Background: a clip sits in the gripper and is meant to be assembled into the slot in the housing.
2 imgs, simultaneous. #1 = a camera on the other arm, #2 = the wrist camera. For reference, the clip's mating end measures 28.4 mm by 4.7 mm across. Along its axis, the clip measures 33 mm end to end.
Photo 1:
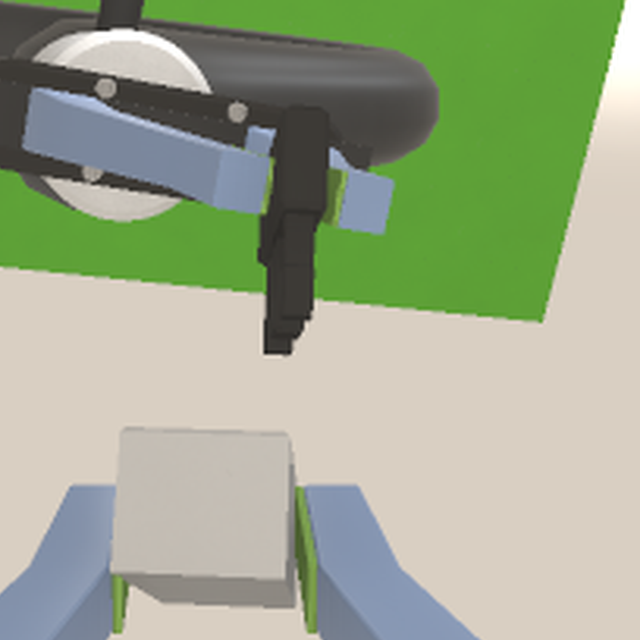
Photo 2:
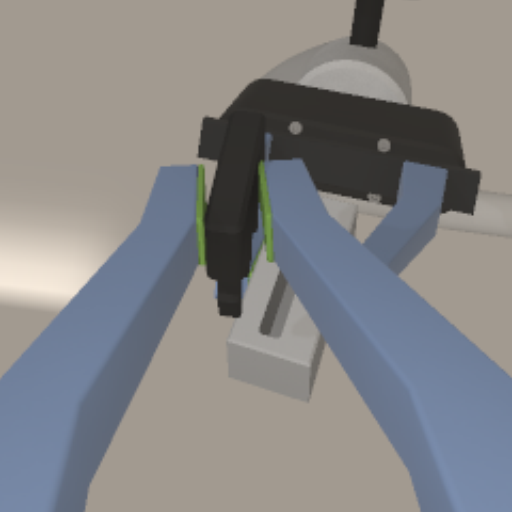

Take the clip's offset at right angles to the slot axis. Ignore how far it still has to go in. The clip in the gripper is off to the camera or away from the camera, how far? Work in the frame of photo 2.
To the camera, 11.8 mm.
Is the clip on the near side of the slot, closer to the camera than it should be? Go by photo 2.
Yes
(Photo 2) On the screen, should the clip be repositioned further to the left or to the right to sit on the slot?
It should be repositioned further to the right.
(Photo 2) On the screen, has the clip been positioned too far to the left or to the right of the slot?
It has been positioned too far to the left.
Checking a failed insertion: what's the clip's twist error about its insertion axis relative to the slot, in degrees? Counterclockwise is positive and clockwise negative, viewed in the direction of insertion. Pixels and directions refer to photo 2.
9°
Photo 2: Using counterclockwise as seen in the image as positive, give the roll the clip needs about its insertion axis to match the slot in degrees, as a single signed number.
-9
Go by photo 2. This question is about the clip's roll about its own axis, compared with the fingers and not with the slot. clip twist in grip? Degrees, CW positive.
+12°
